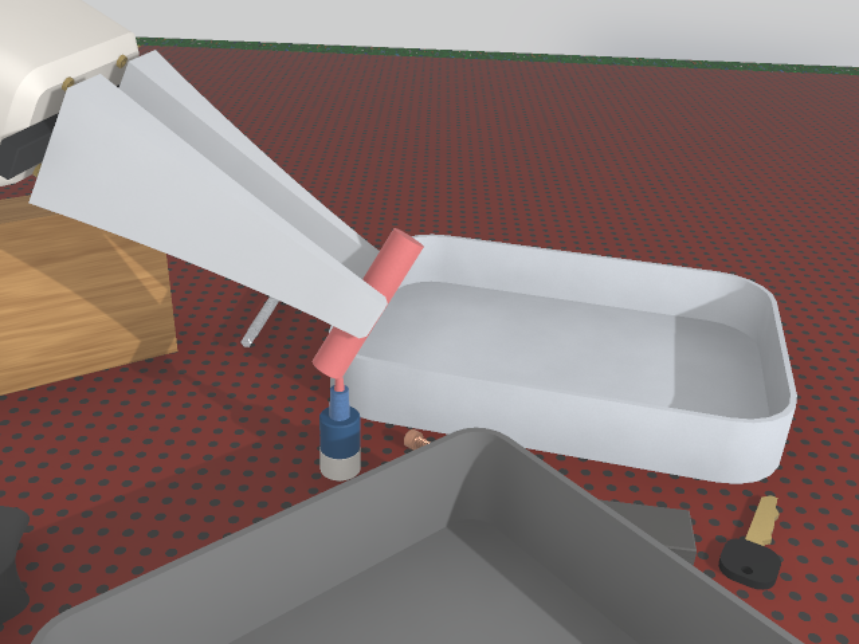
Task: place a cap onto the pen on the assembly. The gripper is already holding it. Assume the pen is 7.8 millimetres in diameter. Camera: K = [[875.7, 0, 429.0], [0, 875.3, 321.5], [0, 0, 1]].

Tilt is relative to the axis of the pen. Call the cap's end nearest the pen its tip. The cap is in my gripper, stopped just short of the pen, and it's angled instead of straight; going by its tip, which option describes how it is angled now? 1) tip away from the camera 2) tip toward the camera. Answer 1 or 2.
2
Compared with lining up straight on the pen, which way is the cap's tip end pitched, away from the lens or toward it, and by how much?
Toward the lens, 12°
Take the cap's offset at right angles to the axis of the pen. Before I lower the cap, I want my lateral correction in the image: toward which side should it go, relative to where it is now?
The right.
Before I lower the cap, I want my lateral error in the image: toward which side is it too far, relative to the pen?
The left.
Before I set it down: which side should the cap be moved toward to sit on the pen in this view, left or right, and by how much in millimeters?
Right, 5 millimeters
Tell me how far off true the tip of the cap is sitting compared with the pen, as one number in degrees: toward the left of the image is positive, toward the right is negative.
31°
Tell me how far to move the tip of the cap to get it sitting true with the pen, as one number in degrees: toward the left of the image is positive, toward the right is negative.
-31°
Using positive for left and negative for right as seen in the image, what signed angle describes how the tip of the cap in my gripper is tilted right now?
31°
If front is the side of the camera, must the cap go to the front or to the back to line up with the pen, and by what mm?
To the back, 4 mm.
